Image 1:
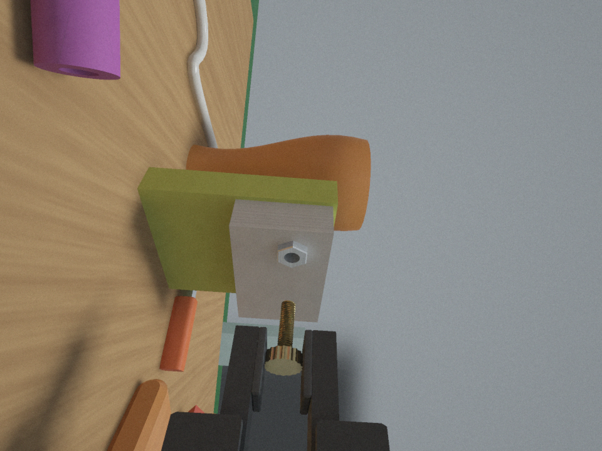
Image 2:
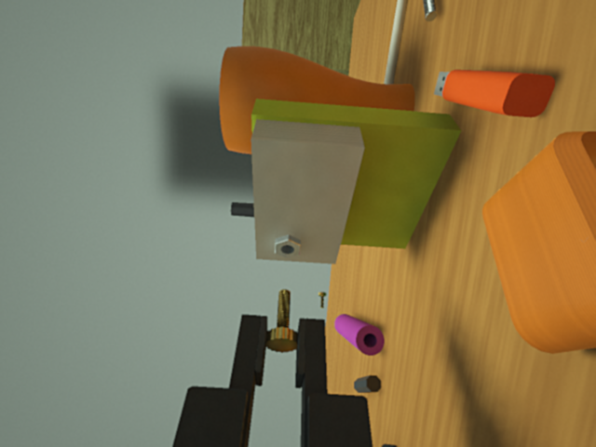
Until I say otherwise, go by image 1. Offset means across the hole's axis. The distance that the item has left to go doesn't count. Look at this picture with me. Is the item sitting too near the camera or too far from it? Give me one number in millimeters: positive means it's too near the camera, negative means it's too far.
+1.5 mm

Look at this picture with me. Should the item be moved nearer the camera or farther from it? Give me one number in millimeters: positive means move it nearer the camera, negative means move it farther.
-1.5 mm

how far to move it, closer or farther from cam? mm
farther, 1.5 mm
